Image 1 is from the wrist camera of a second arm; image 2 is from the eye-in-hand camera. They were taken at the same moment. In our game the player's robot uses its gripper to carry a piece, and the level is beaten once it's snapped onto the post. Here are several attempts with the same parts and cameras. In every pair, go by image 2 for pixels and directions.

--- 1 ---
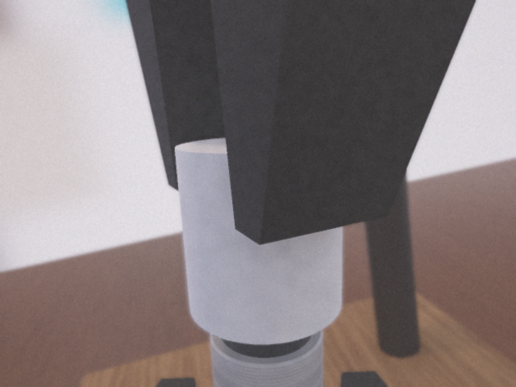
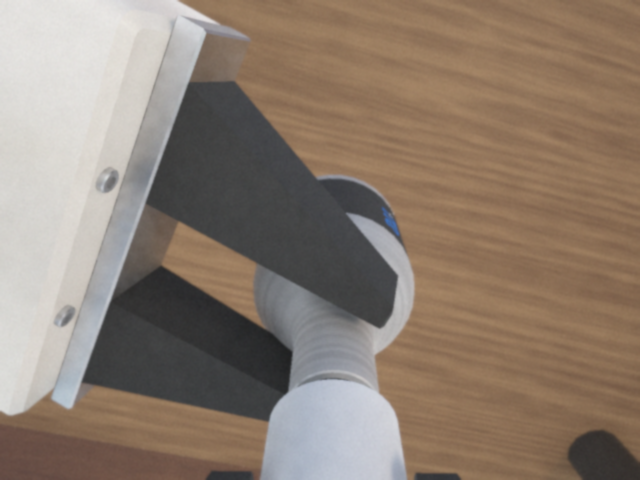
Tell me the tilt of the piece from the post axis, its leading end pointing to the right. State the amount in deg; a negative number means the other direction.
0
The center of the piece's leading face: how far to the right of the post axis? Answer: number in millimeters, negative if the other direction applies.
0
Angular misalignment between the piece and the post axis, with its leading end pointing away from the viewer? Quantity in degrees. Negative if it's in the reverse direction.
0
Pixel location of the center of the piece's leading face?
(333, 428)
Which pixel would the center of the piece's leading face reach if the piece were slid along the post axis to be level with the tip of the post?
(333, 408)
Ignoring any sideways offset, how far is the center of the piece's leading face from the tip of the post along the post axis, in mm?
5 mm

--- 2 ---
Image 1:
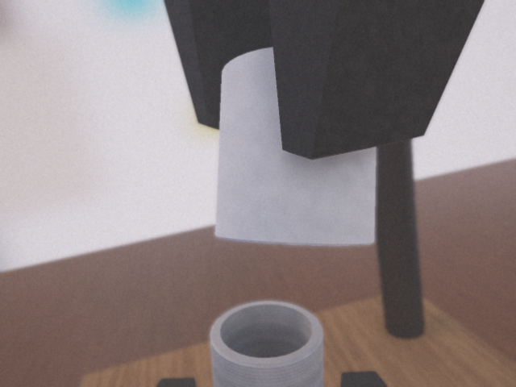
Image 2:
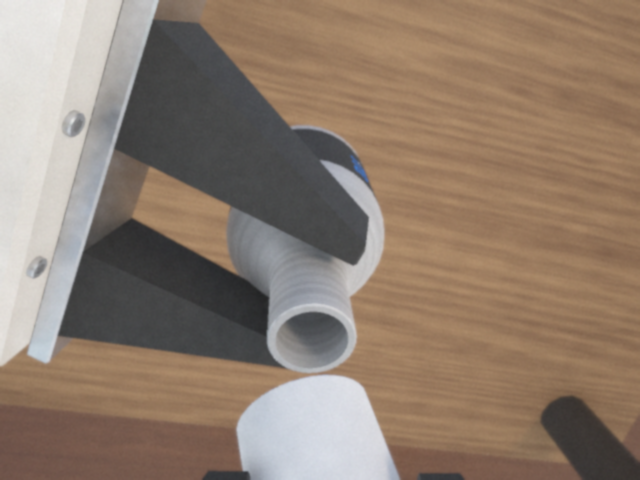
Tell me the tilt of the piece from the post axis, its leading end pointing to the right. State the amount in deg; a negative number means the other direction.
-12
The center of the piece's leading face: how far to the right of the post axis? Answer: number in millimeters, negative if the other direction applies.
-2
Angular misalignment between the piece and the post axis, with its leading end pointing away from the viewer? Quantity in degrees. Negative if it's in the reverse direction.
-12
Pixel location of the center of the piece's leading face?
(303, 415)
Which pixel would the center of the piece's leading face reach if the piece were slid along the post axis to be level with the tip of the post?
(301, 356)
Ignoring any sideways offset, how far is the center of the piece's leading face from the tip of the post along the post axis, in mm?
15 mm

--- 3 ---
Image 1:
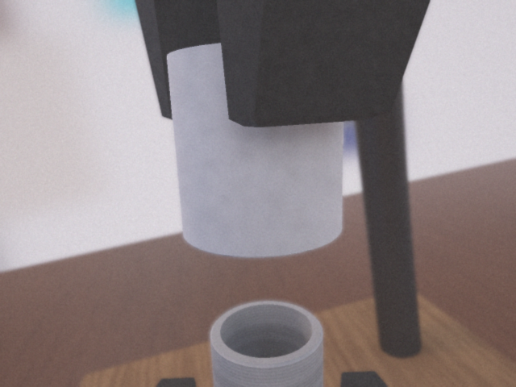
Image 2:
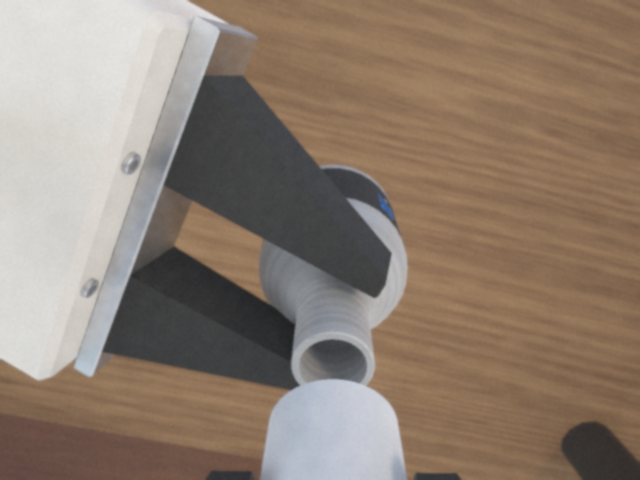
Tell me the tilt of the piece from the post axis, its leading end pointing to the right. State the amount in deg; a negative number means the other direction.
0
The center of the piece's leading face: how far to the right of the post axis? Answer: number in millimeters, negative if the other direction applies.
0
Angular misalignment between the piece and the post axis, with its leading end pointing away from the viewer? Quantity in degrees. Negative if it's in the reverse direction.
0
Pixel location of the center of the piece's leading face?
(333, 428)
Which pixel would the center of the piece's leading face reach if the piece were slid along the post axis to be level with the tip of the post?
(332, 367)
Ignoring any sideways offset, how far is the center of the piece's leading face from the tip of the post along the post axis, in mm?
17 mm

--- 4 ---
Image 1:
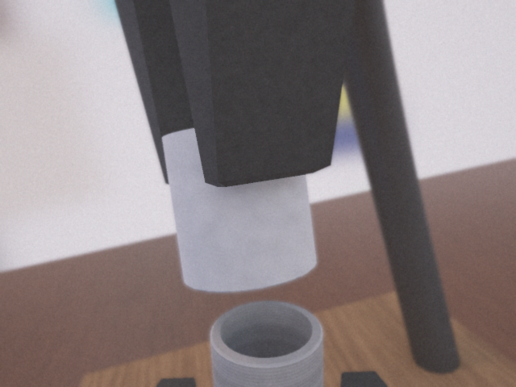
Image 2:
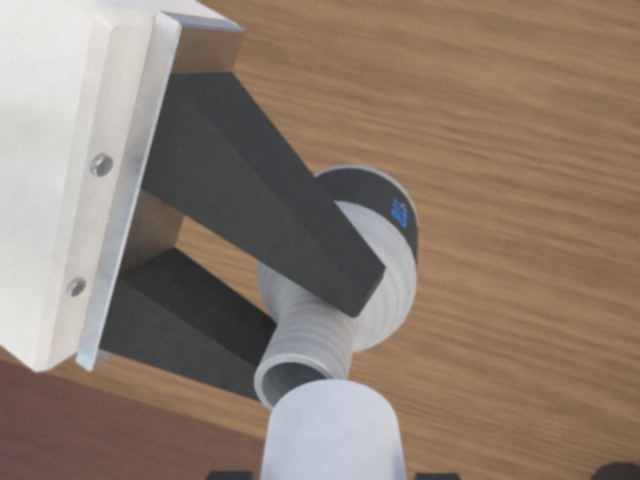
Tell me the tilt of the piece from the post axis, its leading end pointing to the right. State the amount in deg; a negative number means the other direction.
-10
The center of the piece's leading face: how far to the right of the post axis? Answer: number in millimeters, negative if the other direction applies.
8
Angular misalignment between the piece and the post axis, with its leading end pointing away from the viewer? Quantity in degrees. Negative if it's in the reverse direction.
3
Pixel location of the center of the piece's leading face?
(333, 428)
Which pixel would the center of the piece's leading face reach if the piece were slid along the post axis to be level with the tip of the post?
(339, 402)
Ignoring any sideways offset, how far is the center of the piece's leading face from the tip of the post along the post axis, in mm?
7 mm

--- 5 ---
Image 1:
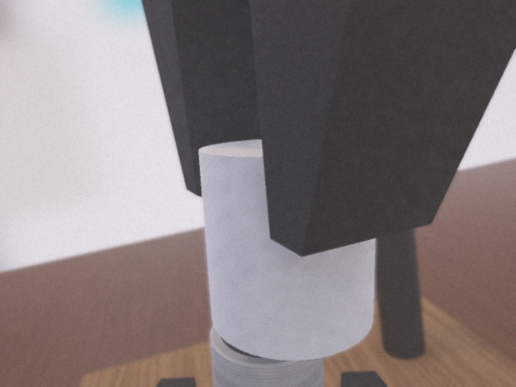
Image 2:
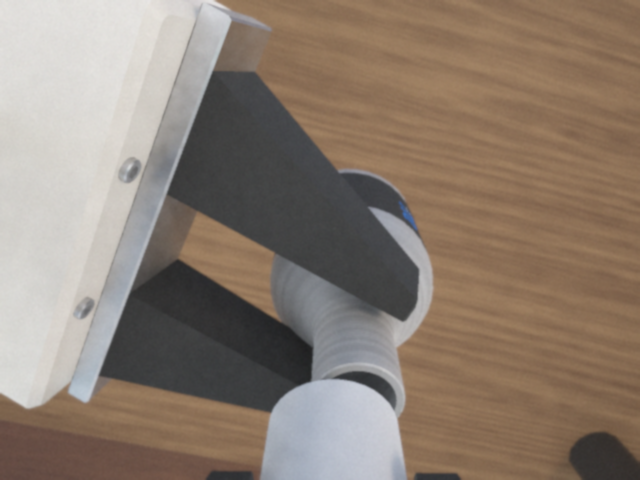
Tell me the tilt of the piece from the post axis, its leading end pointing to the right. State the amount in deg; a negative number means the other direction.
0
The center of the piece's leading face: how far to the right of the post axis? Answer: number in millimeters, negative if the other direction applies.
-5
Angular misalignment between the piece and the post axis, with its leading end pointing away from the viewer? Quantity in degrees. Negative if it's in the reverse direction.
0
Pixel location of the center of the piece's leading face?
(333, 428)
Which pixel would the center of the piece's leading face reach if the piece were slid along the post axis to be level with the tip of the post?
(333, 408)
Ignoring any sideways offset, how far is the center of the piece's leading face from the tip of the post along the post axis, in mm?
5 mm

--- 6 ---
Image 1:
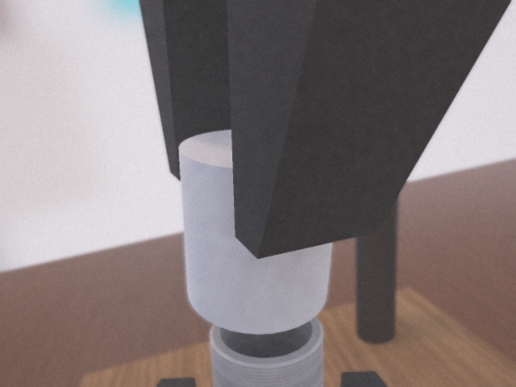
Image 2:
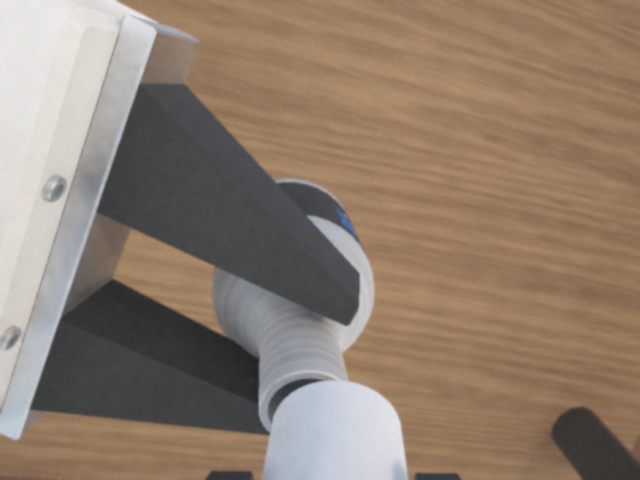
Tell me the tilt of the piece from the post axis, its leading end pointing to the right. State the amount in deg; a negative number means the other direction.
9
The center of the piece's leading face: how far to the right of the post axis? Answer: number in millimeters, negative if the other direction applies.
5
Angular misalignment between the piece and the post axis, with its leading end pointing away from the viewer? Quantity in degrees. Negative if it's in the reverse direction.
2
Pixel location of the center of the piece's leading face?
(336, 430)
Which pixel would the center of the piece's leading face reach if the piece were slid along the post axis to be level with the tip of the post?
(332, 411)
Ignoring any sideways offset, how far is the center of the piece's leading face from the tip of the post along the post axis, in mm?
5 mm
